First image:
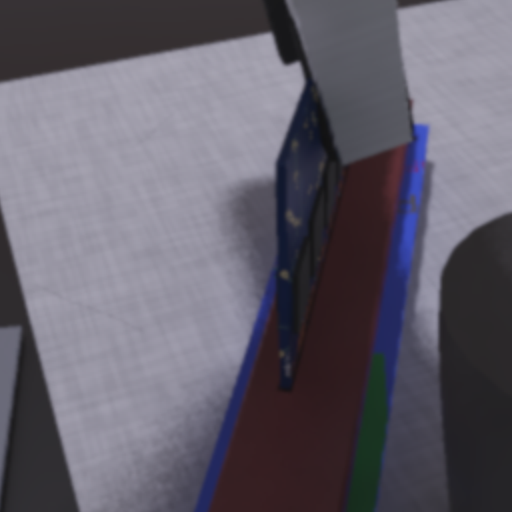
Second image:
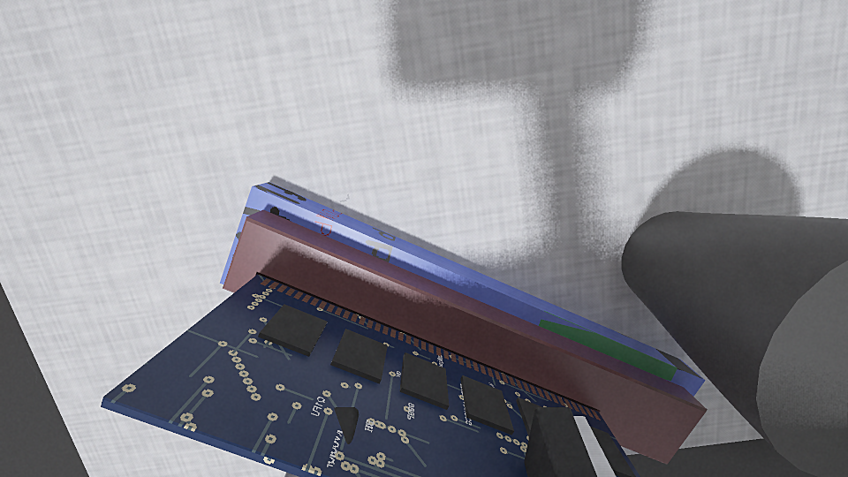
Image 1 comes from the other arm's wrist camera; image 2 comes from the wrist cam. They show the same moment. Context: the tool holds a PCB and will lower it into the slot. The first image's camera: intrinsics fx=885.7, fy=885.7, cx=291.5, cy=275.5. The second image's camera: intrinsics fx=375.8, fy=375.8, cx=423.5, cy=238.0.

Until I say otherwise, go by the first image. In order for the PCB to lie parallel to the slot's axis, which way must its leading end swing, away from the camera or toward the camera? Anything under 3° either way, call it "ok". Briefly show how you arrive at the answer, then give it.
If it were straight, the PCB would be seen about 53° from end-on
It's seen about 53° from end-on
Its tail end leans 53 - 53 = 0°
Answer: ok
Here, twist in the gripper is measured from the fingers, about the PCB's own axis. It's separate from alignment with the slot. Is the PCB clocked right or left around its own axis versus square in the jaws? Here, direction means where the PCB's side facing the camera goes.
left
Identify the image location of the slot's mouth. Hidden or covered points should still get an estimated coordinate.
(328, 221)
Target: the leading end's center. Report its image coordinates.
(329, 220)
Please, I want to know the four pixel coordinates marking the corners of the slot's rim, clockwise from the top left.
(353, 108), (363, 109), (293, 386), (278, 384)
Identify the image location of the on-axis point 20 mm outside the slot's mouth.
(331, 137)
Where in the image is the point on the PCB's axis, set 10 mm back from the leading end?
(330, 180)
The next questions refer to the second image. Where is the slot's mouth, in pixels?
(435, 348)
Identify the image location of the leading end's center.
(435, 348)
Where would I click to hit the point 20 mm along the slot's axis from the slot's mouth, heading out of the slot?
(438, 402)
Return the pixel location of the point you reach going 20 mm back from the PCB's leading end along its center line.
(438, 402)
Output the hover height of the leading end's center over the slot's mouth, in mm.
0.2
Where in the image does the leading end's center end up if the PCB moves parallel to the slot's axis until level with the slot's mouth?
(435, 348)
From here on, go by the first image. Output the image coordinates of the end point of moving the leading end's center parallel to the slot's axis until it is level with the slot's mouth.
(329, 221)
